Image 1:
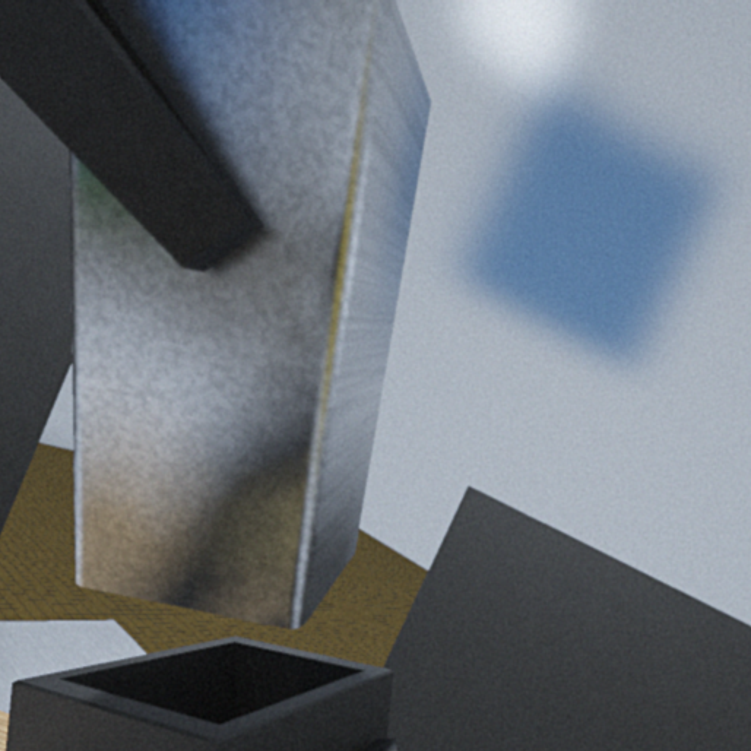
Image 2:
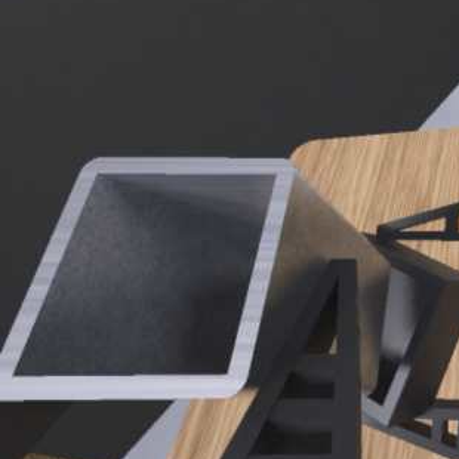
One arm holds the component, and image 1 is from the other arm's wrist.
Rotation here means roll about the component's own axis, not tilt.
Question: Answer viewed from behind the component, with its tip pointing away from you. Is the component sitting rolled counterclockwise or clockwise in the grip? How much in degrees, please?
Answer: 0°
